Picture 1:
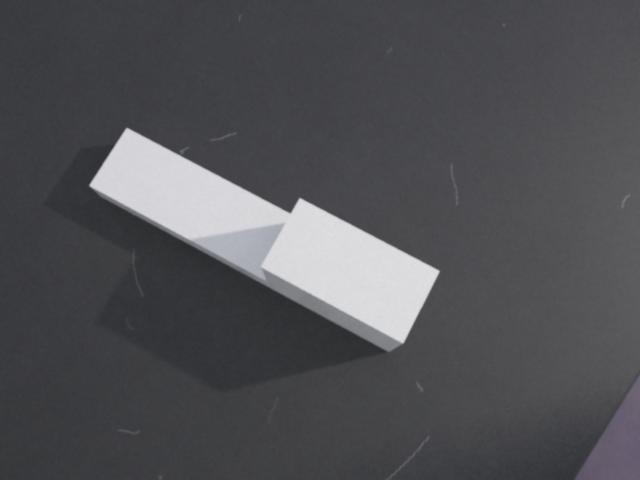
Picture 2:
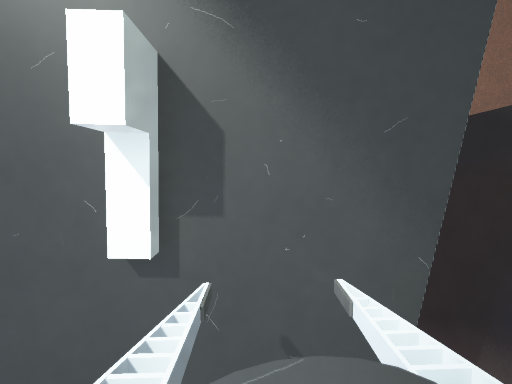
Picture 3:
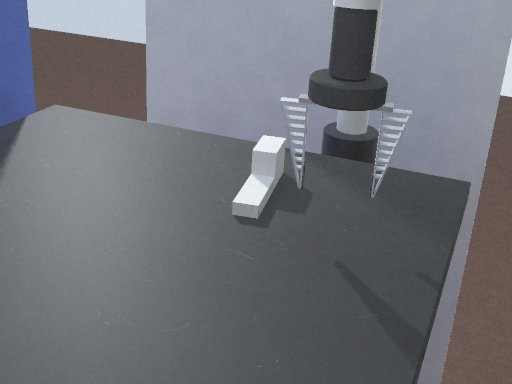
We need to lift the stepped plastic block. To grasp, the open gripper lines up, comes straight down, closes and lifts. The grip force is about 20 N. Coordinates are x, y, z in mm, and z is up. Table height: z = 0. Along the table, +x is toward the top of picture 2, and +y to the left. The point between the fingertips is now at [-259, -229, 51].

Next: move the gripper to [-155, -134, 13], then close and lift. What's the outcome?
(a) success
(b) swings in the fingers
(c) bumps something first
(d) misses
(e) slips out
a

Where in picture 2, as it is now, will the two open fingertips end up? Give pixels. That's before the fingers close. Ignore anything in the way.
[88, 128] and [192, 125]

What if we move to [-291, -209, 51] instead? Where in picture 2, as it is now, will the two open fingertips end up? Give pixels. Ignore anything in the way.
[182, 336] and [301, 333]

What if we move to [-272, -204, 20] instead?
[187, 285] and [288, 282]

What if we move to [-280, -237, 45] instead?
[226, 314] and [342, 311]

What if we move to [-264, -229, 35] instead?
[216, 284] and [326, 281]

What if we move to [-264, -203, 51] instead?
[171, 295] and [292, 292]

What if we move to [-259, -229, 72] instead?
[206, 306] and [345, 303]
